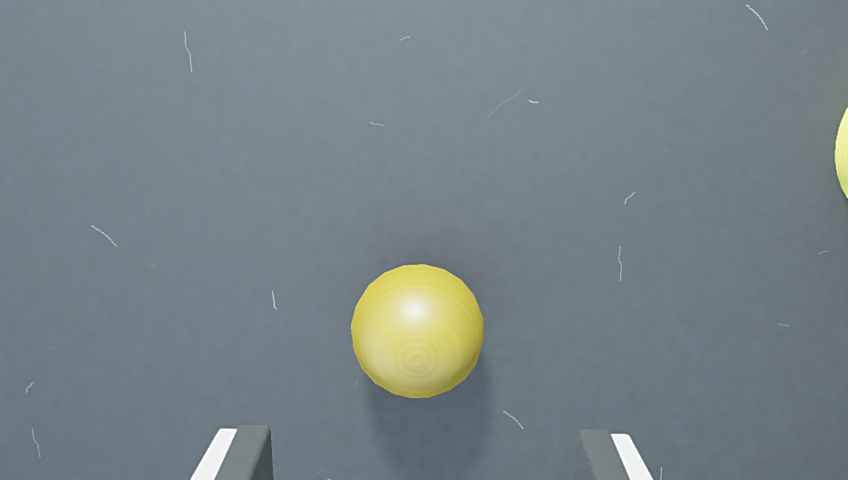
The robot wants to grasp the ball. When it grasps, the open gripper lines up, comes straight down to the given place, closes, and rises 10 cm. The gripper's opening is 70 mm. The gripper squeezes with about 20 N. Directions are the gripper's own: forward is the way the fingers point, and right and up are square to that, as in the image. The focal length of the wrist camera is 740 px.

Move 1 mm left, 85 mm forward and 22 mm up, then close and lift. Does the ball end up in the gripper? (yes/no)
no

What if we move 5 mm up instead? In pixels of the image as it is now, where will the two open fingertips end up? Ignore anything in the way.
[272, 445] and [575, 449]

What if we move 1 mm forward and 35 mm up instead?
[266, 323] and [584, 327]

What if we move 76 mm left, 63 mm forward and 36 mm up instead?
[57, 232] and [290, 235]

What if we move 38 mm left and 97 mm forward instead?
[222, 304] and [417, 307]
